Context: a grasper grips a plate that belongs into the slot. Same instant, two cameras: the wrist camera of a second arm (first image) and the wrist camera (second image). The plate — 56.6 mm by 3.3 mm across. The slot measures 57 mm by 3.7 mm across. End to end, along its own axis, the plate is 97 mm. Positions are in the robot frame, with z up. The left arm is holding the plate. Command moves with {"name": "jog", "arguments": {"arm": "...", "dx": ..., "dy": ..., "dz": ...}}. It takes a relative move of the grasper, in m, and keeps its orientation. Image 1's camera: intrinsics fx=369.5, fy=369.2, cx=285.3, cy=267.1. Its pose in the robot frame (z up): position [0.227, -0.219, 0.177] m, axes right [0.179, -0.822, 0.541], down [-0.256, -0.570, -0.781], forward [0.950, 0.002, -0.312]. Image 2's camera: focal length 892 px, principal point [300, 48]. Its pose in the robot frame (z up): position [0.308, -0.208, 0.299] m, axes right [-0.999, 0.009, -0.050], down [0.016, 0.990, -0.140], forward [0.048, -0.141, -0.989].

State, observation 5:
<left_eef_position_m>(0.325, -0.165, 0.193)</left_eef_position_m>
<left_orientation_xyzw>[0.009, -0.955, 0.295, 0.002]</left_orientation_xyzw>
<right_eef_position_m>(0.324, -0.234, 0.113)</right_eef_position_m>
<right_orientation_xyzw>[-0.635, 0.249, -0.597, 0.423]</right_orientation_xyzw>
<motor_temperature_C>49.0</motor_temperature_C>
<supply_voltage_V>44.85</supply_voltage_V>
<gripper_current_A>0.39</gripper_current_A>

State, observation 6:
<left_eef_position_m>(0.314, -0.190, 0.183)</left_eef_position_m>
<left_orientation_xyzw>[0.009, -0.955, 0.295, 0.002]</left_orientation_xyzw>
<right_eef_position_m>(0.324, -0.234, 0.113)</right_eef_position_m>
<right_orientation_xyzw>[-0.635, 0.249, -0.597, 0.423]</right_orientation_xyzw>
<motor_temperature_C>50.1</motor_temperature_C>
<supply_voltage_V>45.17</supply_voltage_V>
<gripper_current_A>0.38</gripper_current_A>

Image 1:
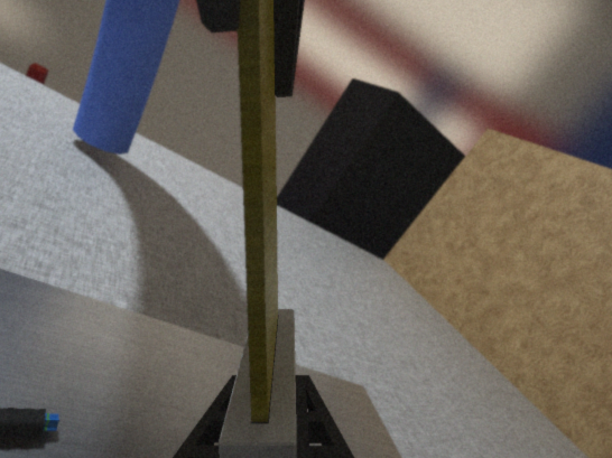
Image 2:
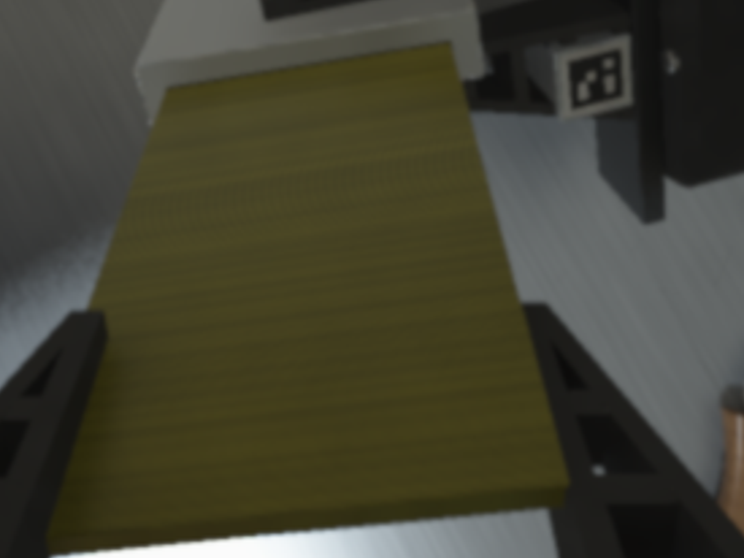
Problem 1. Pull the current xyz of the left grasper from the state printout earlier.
(0.314, -0.190, 0.183)

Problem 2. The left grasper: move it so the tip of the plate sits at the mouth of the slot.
{"name": "jog", "arguments": {"arm": "left", "dx": 0.000, "dy": 0.000, "dz": 0.000}}

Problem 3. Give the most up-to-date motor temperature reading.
50.1 C

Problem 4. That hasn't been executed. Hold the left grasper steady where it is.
{"name": "jog", "arguments": {"arm": "left", "dx": 0.000, "dy": 0.000, "dz": 0.000}}
